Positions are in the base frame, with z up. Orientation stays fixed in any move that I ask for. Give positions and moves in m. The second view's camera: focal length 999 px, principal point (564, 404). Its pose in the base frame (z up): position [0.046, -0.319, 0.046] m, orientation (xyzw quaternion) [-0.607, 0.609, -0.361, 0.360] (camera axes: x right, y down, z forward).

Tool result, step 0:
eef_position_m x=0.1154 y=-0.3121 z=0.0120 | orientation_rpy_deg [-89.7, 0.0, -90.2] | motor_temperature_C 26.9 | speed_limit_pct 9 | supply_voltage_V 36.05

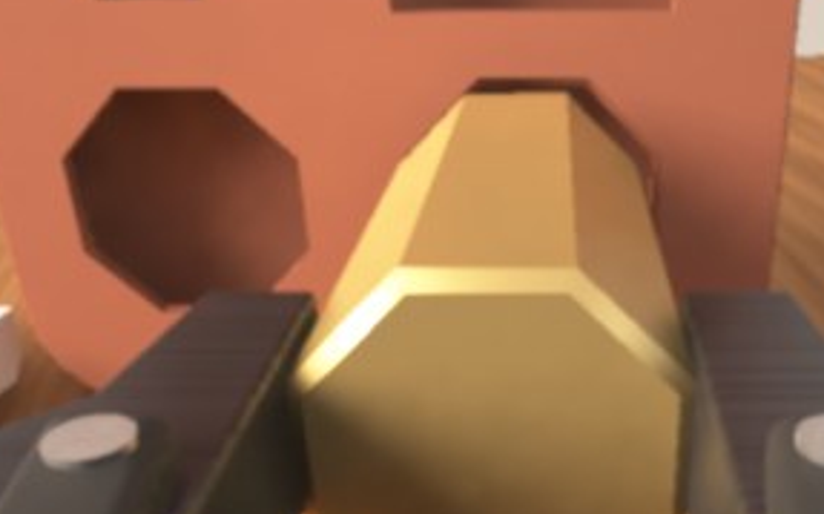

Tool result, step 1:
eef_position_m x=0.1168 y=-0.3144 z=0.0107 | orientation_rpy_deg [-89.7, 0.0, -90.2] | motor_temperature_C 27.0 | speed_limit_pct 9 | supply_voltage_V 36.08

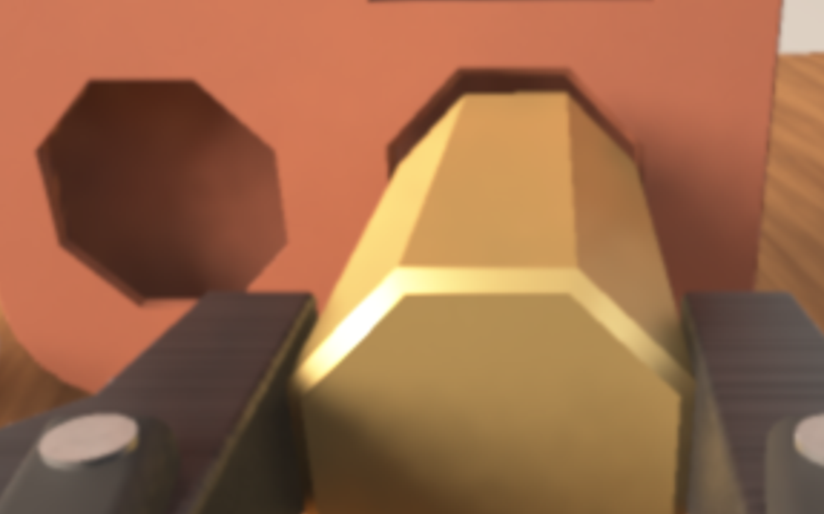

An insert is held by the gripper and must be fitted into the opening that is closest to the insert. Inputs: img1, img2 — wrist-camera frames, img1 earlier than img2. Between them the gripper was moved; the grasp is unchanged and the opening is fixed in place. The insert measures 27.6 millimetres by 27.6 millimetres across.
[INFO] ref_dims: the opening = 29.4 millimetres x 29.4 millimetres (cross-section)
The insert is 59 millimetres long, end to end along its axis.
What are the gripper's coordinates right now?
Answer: x=0.1168 y=-0.3144 z=0.0107
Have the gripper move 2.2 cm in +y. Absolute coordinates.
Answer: x=0.1168 y=-0.2924 z=0.0107
